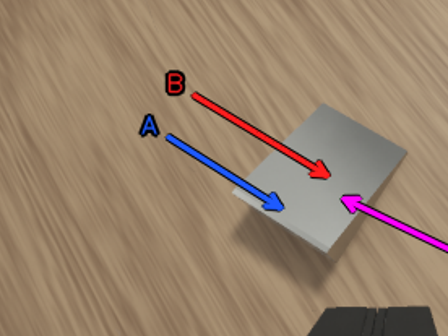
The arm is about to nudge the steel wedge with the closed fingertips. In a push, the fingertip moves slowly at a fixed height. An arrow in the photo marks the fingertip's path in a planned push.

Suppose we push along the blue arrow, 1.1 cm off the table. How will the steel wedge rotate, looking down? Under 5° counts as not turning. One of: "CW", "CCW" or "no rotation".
CCW
